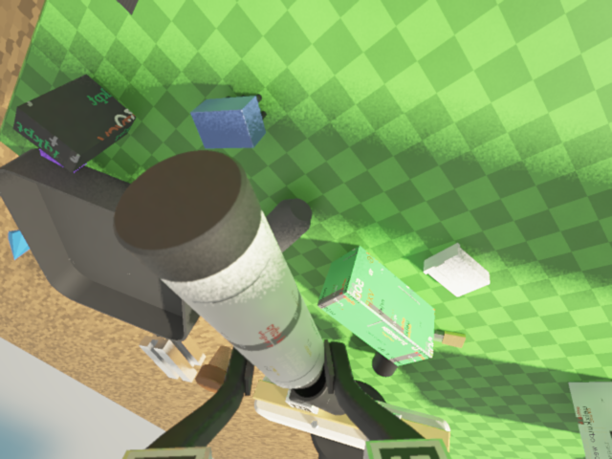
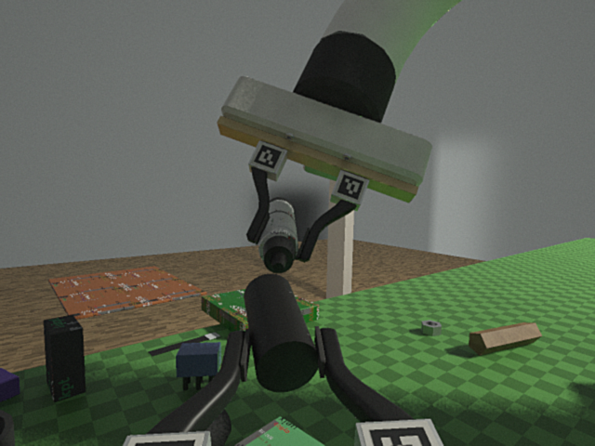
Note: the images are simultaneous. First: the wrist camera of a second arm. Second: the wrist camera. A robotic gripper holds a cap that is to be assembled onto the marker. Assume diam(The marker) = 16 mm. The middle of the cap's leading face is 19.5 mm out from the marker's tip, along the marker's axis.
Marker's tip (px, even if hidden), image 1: (306, 373)
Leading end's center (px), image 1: (308, 376)
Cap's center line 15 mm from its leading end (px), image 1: (321, 384)
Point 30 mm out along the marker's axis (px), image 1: (320, 391)
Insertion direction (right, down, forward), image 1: [-0.18, -0.59, -0.79]
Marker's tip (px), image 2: (278, 267)
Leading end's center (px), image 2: (267, 294)
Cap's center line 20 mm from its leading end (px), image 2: (276, 325)
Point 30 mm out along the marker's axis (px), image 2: (278, 301)
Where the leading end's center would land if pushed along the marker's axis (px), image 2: (269, 273)
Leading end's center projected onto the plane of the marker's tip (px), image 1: (298, 363)
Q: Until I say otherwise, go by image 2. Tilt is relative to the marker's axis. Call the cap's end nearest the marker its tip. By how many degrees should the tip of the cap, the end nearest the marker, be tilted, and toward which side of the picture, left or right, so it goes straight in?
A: 11° to the right
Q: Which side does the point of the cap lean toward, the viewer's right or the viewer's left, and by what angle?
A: The viewer's left, 11°
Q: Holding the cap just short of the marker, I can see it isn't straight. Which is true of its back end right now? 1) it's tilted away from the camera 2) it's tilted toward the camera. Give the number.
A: 1
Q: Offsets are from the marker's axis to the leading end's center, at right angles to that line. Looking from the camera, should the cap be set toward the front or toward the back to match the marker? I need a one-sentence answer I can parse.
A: It should be set toward the front.
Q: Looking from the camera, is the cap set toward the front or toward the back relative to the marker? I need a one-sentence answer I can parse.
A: It is set toward the back.
